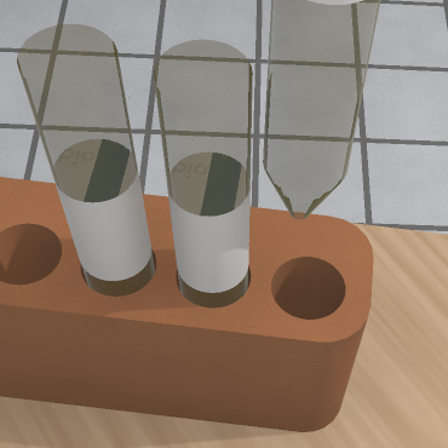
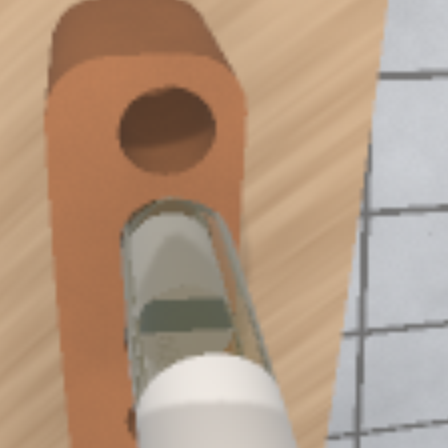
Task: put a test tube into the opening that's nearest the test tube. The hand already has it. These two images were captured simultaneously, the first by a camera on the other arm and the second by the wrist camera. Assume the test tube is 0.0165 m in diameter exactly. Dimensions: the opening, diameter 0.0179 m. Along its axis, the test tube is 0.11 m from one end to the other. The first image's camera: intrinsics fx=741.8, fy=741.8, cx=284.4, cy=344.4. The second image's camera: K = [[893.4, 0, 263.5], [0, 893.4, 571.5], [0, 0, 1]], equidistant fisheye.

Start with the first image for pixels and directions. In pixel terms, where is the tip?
(299, 211)
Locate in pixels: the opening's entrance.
(308, 287)
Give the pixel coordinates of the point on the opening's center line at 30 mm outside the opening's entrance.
(320, 206)
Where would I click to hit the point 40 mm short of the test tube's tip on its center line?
(319, 53)
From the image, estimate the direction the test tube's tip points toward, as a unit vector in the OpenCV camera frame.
[-0.06, 0.49, 0.87]
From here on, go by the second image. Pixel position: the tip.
(168, 208)
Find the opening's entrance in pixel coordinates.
(167, 131)
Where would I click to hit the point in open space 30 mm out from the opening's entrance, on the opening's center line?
(185, 196)
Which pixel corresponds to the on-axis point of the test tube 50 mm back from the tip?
(204, 388)
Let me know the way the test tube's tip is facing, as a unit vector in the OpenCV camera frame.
[-0.17, -0.74, 0.65]
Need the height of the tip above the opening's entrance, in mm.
25.0 mm
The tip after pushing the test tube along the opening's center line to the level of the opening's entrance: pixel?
(155, 152)
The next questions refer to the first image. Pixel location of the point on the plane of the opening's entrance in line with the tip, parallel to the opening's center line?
(291, 278)
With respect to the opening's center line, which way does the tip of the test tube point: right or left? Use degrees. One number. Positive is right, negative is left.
-0.3
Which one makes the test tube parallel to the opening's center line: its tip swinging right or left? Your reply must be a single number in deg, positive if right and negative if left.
0.3
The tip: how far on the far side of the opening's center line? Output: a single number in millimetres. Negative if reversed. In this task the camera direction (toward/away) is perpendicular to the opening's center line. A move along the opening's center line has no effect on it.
2.0
